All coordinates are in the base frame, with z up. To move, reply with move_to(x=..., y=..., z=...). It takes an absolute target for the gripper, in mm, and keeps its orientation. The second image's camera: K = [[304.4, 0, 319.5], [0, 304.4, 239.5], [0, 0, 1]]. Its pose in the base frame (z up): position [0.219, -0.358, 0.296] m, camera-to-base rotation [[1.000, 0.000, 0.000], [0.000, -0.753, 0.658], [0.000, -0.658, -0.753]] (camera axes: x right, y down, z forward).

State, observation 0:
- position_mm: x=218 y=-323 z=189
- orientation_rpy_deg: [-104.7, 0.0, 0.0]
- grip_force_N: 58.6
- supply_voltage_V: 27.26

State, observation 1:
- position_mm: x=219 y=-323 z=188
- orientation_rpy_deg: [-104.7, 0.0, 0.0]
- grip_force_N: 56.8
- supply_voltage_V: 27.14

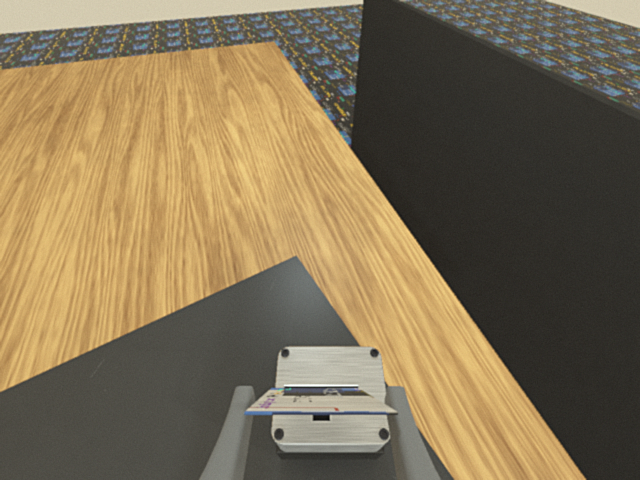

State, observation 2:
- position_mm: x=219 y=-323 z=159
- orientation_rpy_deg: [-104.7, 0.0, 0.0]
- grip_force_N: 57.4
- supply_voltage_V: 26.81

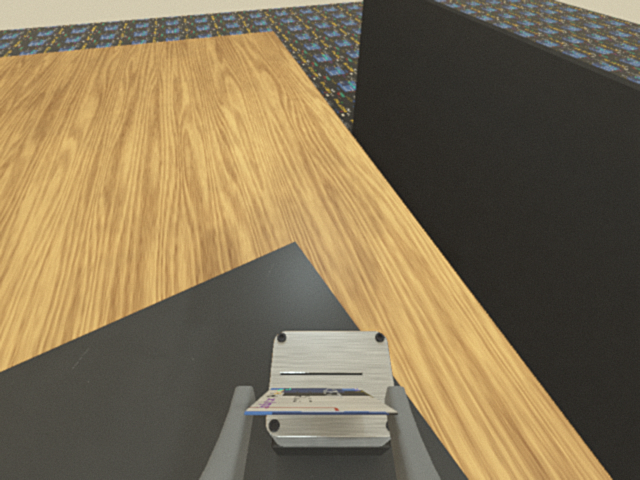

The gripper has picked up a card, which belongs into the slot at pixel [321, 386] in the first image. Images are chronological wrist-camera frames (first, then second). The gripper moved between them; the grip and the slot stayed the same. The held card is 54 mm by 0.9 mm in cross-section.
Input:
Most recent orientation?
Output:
[-104.7, 0.0, 0.0]

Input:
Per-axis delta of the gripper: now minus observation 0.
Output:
x=1 y=0 z=-30

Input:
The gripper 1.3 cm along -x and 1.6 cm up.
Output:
move_to(x=206, y=-323, z=175)
